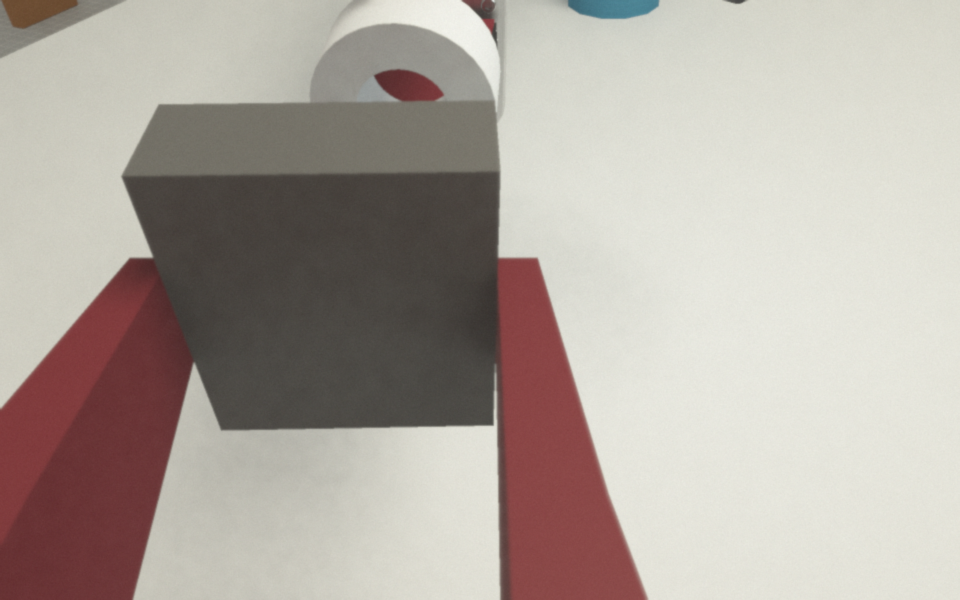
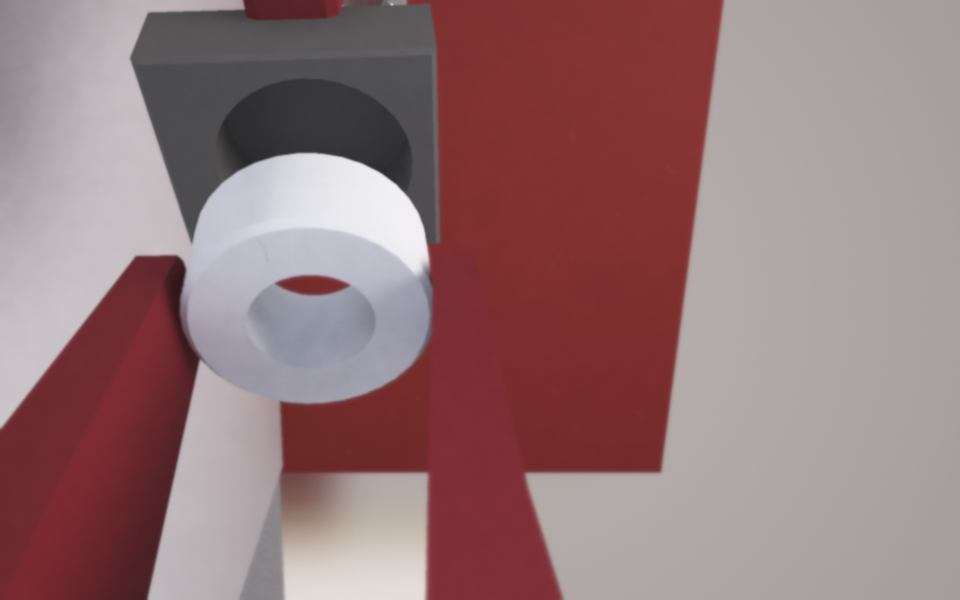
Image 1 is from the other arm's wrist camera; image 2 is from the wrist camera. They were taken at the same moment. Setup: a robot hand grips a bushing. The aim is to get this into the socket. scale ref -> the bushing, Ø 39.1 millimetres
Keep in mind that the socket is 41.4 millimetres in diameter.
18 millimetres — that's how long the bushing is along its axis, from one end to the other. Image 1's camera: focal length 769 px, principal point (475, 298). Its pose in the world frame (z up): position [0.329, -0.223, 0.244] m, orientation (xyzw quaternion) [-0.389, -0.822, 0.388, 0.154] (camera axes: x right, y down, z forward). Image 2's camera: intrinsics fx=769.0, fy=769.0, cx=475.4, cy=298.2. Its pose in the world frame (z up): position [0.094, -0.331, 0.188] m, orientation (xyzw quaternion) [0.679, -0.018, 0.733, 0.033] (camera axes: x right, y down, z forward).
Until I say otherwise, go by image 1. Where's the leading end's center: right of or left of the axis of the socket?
right
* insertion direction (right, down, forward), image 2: [-0.11, -0.72, 0.69]
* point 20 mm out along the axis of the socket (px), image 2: (312, 226)
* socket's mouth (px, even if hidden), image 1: (346, 232)
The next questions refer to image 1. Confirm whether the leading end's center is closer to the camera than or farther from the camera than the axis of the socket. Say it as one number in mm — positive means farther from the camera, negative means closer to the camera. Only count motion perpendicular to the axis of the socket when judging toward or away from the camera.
-3.4
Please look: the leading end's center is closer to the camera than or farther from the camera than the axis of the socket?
closer
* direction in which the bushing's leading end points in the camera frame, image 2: [-0.14, -0.65, 0.75]
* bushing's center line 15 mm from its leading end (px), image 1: (411, 74)
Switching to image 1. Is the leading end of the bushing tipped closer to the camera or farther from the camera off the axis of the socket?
farther
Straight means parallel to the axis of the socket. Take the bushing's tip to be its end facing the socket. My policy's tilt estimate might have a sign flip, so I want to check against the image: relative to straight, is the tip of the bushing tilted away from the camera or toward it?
The tip is tilted away from the camera.
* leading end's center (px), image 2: (313, 252)
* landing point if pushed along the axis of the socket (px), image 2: (320, 131)
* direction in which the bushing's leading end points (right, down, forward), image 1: [-0.07, 0.72, -0.69]
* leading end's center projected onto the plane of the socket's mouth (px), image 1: (393, 223)
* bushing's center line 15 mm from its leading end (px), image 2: (312, 309)
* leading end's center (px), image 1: (403, 111)
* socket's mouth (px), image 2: (316, 165)
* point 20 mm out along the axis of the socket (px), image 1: (356, 166)
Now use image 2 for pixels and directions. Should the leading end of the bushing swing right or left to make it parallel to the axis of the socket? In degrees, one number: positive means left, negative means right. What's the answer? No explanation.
-1
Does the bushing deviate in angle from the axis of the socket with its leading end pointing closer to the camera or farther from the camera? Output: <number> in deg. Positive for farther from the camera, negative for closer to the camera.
5
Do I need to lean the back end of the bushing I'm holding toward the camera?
No.
